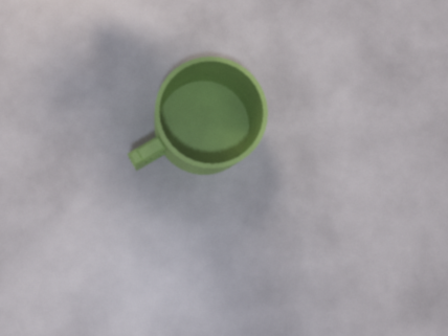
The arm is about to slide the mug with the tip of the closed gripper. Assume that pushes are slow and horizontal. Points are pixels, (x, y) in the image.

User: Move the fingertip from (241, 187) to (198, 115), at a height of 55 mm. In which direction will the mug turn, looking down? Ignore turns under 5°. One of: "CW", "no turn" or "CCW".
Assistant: no turn
